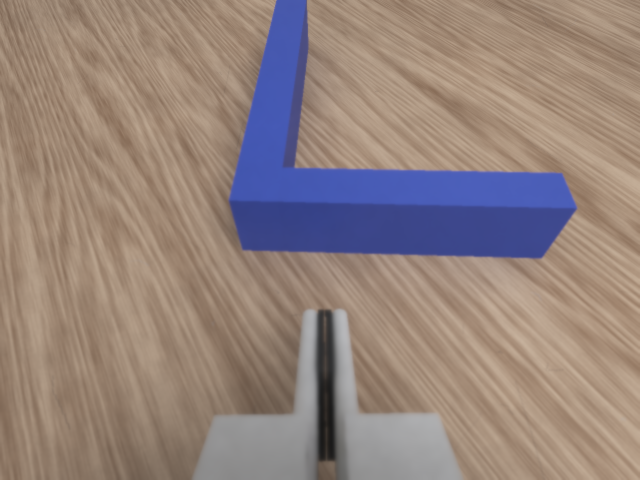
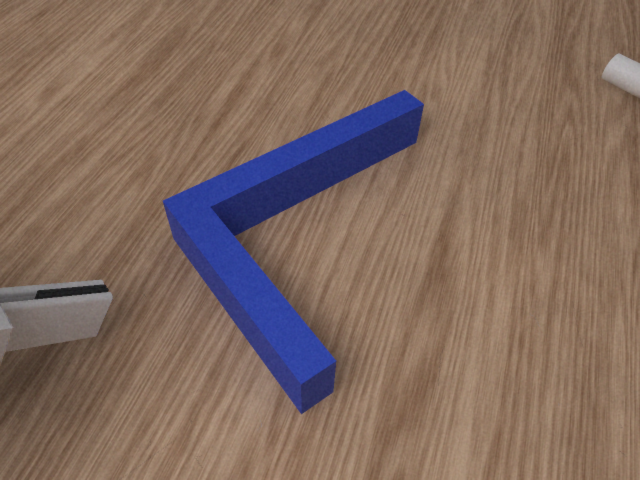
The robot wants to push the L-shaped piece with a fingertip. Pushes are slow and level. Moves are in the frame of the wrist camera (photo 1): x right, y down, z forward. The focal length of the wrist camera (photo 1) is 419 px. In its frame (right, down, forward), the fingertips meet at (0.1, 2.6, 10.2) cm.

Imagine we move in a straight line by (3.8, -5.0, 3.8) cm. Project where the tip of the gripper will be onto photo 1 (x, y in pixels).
(437, 167)

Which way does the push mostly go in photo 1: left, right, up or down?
up

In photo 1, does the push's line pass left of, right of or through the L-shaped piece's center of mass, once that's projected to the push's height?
Right of it

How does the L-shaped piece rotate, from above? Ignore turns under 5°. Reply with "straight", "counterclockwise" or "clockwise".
counterclockwise

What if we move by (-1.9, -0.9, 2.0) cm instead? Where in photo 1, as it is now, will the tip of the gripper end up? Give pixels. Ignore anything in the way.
(258, 299)

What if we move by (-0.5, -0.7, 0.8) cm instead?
(306, 314)
